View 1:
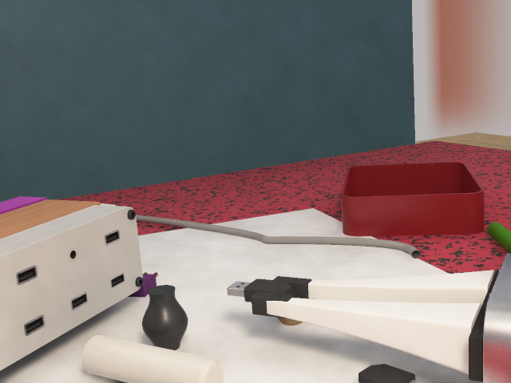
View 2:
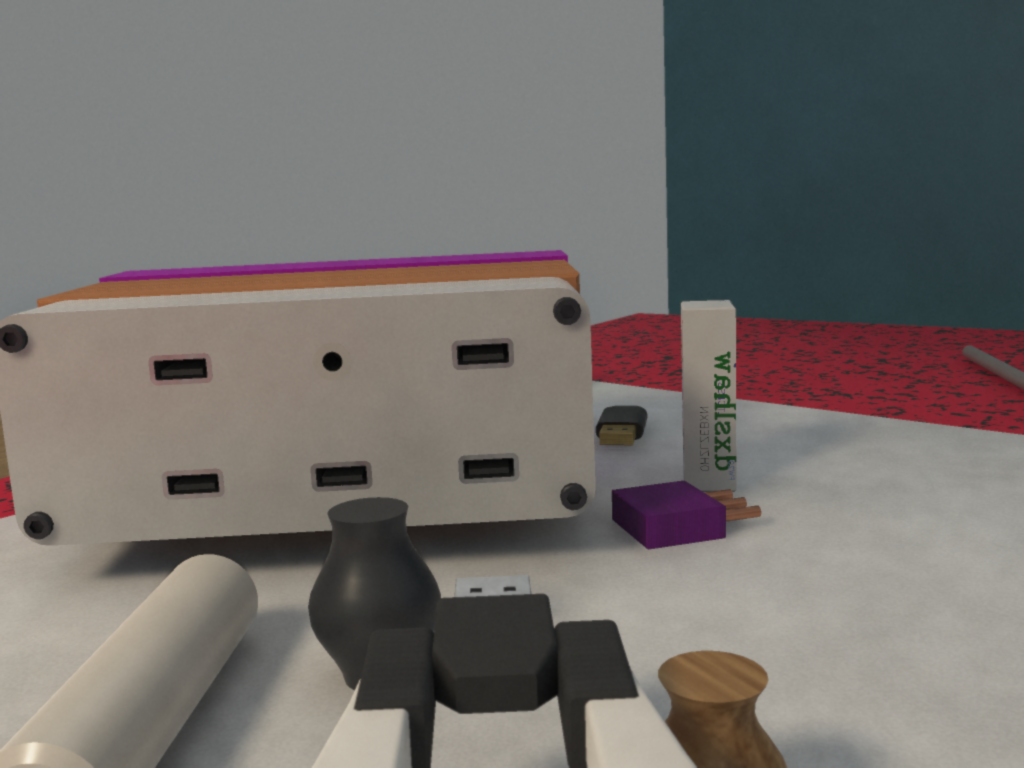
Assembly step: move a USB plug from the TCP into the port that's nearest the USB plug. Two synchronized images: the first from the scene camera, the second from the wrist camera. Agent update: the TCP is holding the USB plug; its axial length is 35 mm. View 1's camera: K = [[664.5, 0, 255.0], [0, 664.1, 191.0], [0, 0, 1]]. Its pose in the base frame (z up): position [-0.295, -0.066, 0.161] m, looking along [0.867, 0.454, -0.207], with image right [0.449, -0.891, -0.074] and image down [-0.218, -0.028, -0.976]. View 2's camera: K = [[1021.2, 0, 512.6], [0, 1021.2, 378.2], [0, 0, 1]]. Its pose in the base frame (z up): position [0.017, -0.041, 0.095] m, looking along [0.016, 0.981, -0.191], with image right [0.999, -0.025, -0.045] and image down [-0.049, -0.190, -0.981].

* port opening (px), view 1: (117, 280)
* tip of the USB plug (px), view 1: (231, 288)
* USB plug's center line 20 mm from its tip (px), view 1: (263, 291)
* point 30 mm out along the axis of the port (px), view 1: (157, 284)
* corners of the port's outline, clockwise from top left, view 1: (110, 280), (123, 273), (124, 280), (111, 287)
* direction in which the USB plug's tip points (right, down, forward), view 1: [-0.89, -0.02, 0.45]
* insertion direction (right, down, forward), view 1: [-0.89, -0.03, 0.45]
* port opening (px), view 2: (488, 468)
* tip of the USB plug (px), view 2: (492, 589)
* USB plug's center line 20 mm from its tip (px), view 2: (494, 642)
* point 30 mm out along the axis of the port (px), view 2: (490, 507)
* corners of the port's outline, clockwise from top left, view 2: (463, 460), (513, 457), (514, 476), (464, 479)
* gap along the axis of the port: 82 mm
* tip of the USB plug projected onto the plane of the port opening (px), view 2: (487, 456)
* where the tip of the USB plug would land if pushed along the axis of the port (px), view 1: (117, 276)
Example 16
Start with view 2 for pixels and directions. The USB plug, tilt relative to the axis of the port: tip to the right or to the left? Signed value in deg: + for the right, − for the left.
0
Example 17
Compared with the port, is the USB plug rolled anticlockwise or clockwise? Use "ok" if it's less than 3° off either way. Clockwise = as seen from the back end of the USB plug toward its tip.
ok
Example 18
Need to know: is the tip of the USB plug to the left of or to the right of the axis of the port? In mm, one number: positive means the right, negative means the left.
0
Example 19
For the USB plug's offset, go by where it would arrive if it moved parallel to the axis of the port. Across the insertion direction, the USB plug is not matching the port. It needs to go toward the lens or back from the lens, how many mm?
Back from the lens, 3 mm.
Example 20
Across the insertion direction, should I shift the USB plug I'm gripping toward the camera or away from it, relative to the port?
I should shift it away from the camera.
